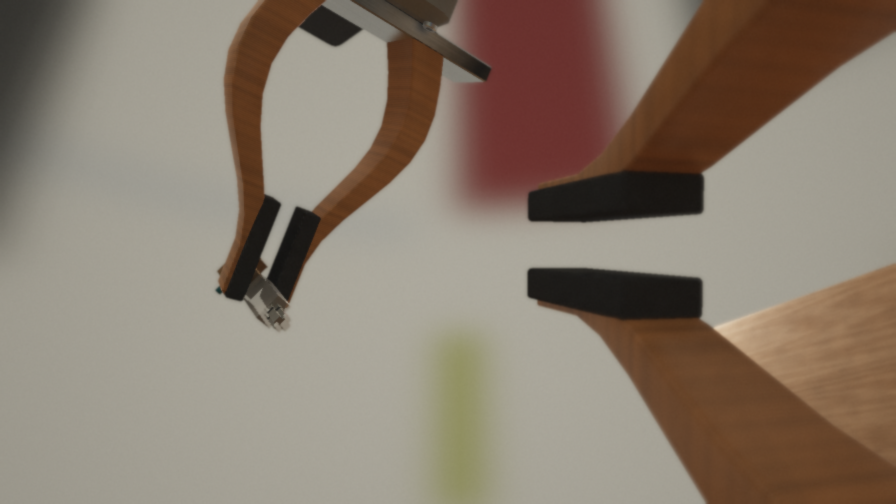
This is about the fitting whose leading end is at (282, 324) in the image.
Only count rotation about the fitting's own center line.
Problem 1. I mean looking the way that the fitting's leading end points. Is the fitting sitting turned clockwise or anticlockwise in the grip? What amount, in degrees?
anticlockwise, 24.6 deg
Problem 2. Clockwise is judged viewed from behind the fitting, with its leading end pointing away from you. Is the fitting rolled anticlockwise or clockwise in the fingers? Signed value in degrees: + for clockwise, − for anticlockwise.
-24.6
